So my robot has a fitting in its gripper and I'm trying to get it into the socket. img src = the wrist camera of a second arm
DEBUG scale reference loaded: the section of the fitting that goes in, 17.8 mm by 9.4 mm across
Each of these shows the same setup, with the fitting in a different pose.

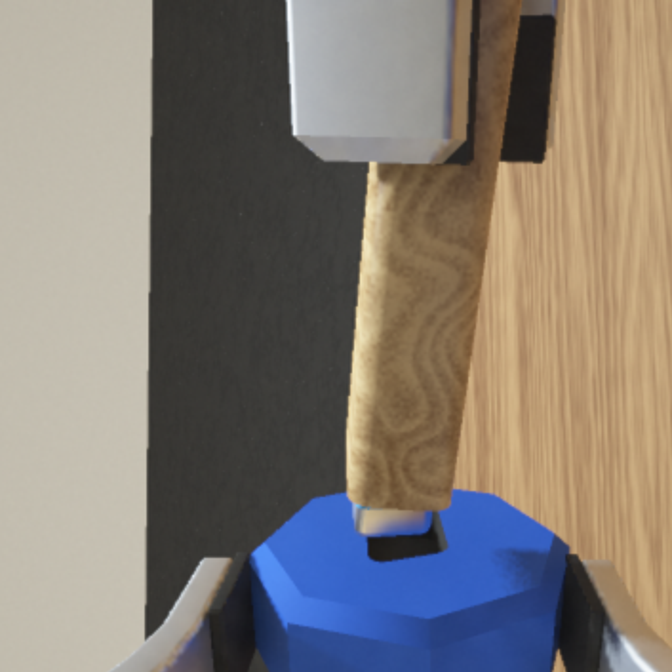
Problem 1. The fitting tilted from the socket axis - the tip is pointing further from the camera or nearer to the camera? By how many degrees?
0.6° nearer

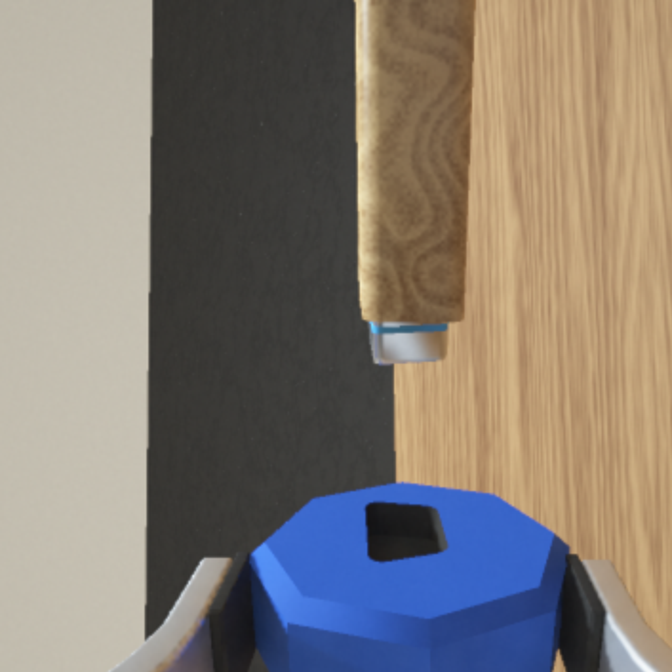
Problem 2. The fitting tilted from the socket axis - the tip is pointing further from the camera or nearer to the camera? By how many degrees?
0.0°

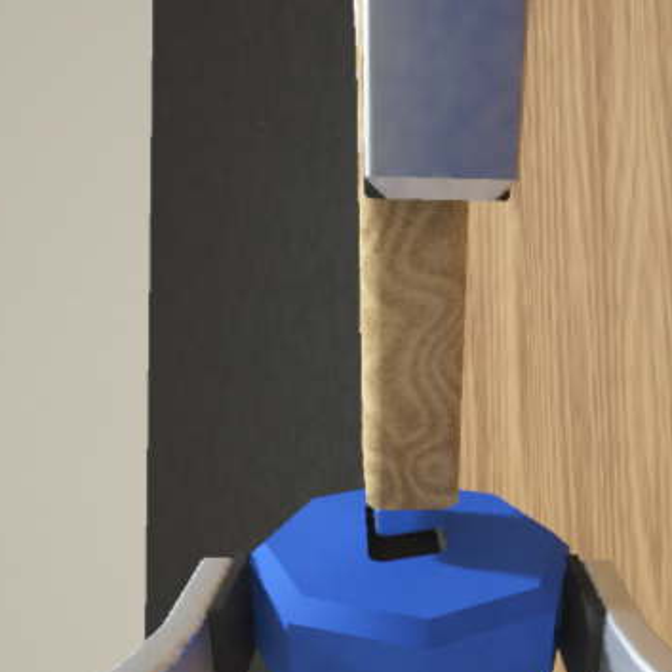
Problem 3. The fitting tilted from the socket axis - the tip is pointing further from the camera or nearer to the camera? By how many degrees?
0.2° further

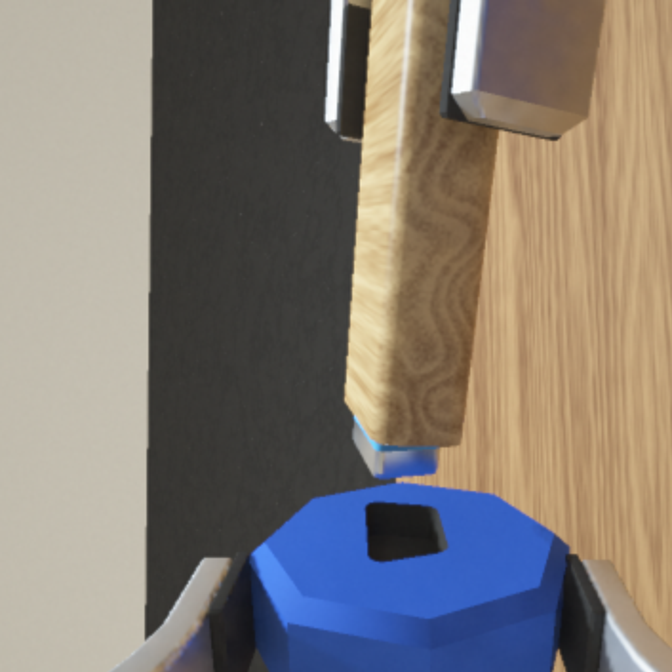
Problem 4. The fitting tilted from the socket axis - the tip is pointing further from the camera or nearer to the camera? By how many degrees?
3.3° nearer

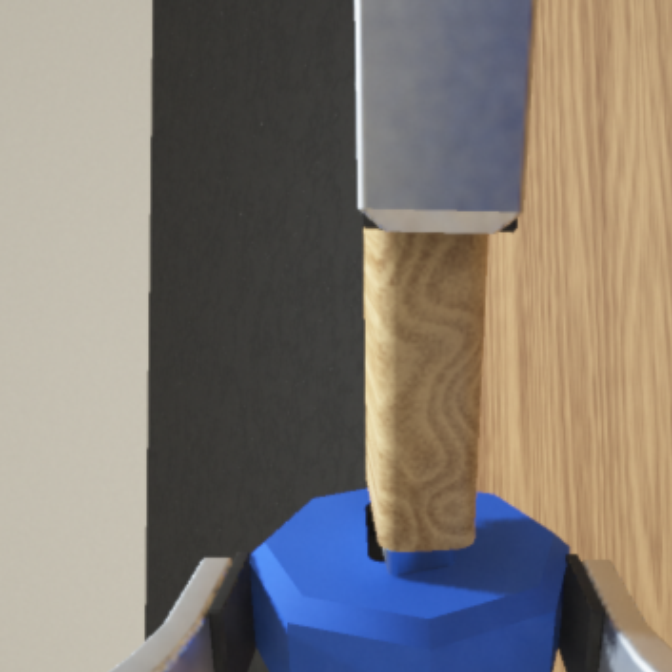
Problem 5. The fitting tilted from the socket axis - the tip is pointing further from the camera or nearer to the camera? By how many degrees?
0.0°

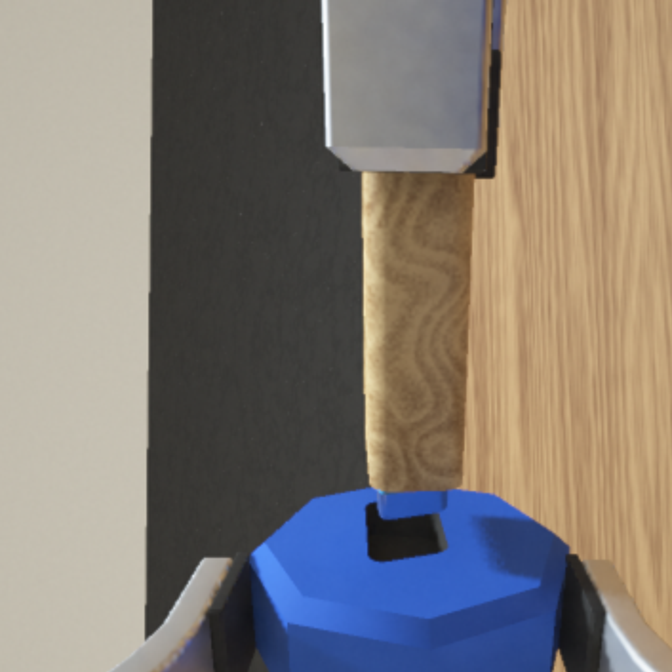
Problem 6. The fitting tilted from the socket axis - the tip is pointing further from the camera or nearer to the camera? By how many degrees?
0.0°

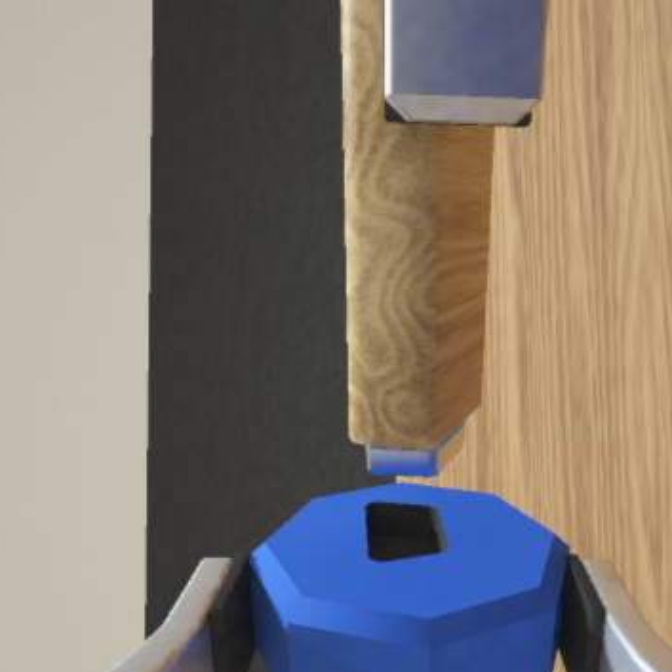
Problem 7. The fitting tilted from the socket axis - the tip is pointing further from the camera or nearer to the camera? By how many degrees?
0.0°

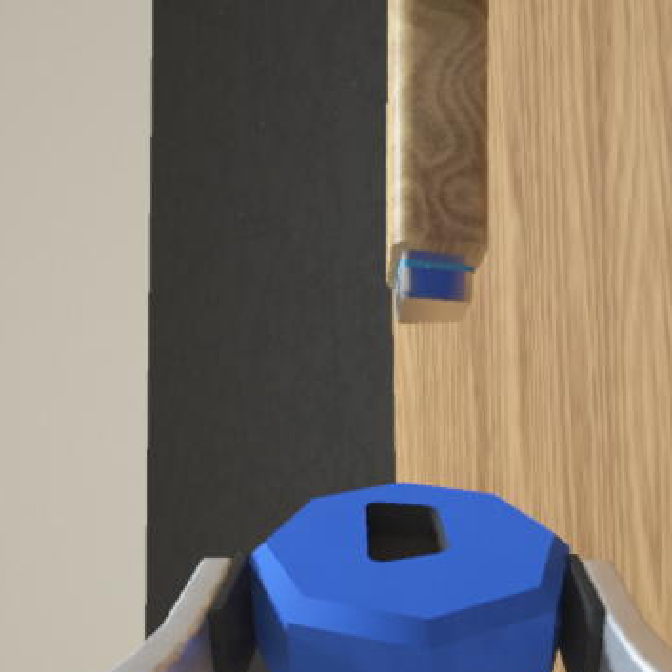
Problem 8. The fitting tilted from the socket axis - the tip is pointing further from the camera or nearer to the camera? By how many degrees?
20.4° nearer
